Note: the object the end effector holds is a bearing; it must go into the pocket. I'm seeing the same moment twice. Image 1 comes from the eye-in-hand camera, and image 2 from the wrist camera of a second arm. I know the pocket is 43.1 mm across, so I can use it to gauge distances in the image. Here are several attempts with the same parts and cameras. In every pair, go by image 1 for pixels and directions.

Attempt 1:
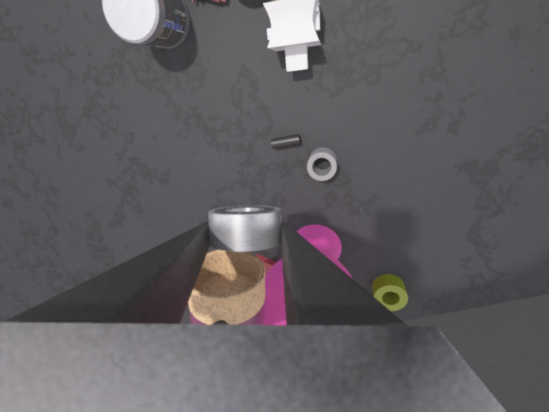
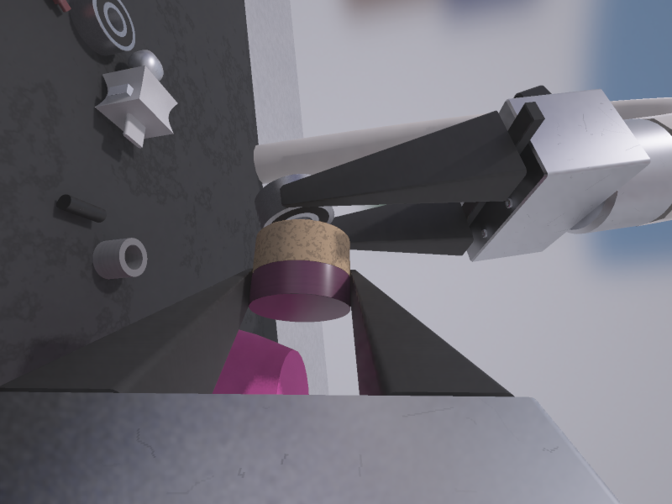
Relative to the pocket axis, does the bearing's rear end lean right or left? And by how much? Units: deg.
Right, 1 degree
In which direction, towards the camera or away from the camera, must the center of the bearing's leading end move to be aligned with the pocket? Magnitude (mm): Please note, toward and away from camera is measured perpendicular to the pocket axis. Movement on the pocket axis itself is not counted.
Towards, 2 mm

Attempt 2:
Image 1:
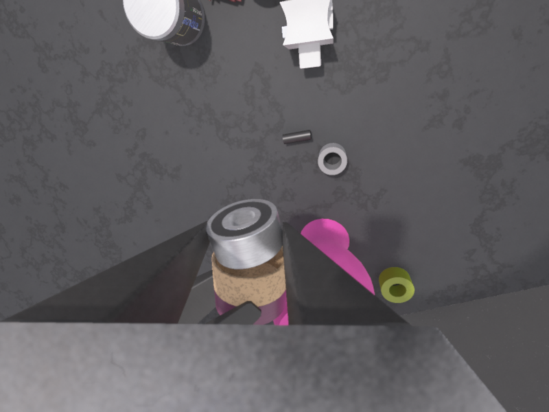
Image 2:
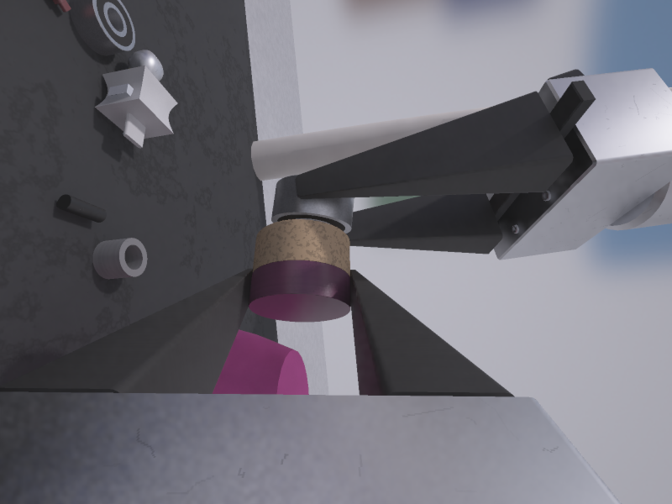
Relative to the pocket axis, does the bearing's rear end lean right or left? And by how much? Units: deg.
Left, 13 degrees
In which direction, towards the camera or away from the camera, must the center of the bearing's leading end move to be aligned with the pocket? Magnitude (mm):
Away, 4 mm
